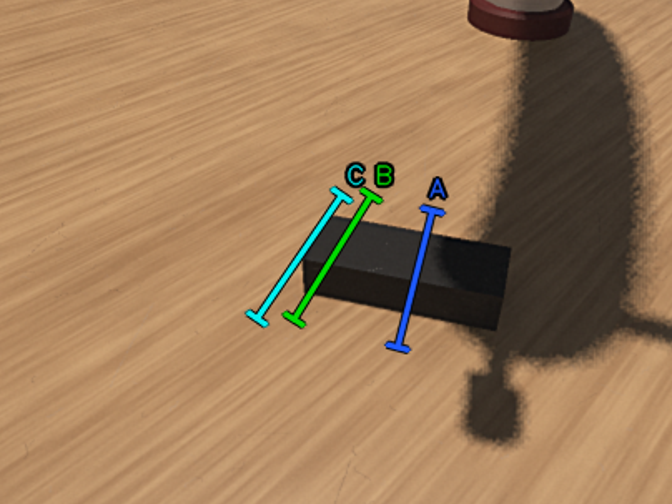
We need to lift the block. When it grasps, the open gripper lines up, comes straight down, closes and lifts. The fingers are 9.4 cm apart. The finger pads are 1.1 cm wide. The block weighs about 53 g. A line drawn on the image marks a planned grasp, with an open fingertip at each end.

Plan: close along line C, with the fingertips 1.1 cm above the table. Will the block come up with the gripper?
No.
